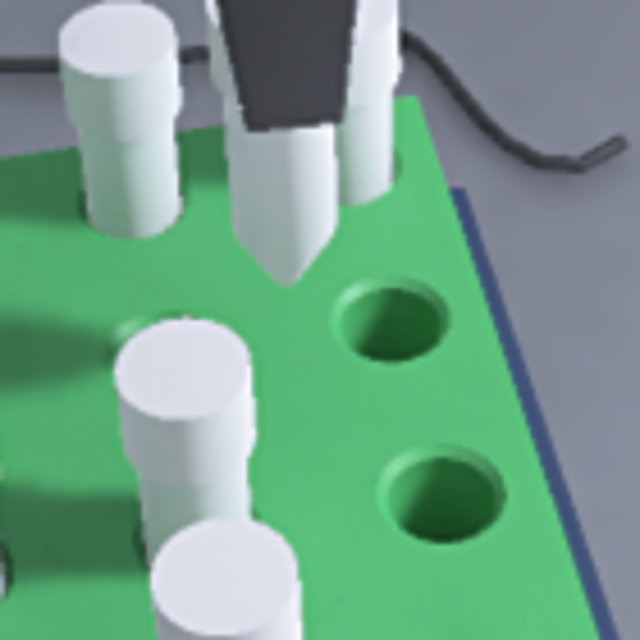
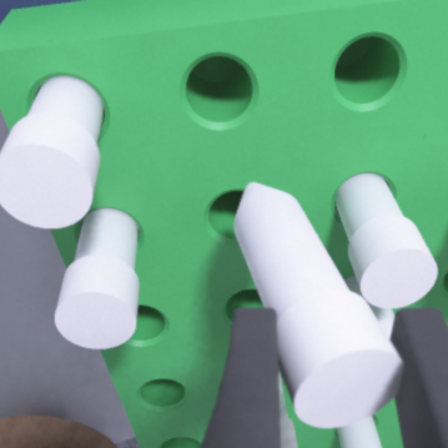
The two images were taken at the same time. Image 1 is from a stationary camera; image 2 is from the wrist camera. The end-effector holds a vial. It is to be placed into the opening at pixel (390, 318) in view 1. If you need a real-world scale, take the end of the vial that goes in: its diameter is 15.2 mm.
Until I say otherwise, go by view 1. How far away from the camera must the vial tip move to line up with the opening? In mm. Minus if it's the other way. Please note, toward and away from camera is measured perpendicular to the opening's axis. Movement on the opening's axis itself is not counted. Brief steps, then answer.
View 1: tip at (285, 275), opening at (390, 318)
View 2: tip at (252, 189), opening at (219, 92)
Let g be the gap along the axis, d the offset away from view 1's camera, and s the offset to the right in view 1
s ≈ -15.7 mm
In view 1 it looks 6.7 mm out along the axis: 0.7 g + 0.72 d + 0.02 s = 6.7
In view 2 it looks 4.7 mm across the axis (right is positive): -0.99 d + 0.15 s = 4.7
Solving: g = 17.3 mm, d = -7.1 mm
So: 7.1

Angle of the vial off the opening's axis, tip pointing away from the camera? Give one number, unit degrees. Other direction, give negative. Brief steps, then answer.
Tip at (285, 275)
30 mm back along its center line: (280, 148)
If it were straight, that would be at (277, 124)
The difference has a component of 21.5 px nearer to the camera
At about 4.72 px/mm, that's 21.5 / 4.72 = 4.6 mm
Its rear end leans asin(4.6 / 30) = 9° that way, so its tip points further from the camera
So: 9

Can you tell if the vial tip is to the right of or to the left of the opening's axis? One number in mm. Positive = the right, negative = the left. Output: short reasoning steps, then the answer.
Tip at (285, 275), opening at (390, 318)
Gap along the axis ≈ 17.5 mm
Pushed straight in, it lands at (290, 356)
Its miss has a component of 101.4 px to the left
Scale that way ≈ 6.47 px/mm
Offset = 101.4 / 6.47 = 15.7 mm
So: -15.7
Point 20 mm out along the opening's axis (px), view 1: (388, 225)
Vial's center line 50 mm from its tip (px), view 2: (324, 338)
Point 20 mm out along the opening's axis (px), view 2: (224, 130)
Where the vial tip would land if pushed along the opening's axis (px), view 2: (246, 154)

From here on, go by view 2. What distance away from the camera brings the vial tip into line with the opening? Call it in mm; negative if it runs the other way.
-16.8

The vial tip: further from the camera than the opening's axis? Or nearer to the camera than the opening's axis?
Further
